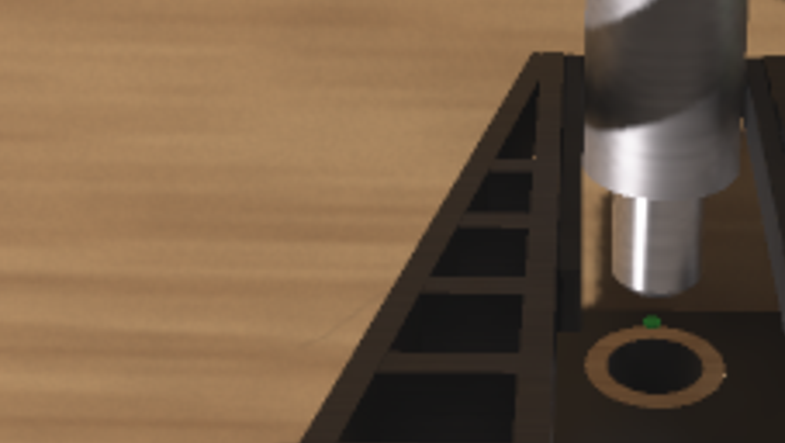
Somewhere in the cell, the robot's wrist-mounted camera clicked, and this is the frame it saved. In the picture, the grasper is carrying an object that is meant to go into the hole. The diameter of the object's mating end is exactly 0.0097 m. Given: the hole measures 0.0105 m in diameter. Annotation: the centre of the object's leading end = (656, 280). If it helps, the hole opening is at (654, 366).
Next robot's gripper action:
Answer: It's lined up and straight, so slide it straight in.
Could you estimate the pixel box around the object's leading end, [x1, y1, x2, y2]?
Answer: [624, 264, 688, 298]
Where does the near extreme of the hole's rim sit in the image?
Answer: (653, 394)
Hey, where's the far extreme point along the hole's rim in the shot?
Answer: (655, 338)
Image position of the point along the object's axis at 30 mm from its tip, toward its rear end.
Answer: (666, 19)
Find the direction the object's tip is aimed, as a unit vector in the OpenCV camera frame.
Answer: [-0.02, 0.94, 0.33]
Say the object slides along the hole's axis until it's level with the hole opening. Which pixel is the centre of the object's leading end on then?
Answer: (653, 365)
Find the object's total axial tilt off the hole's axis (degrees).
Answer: 0°
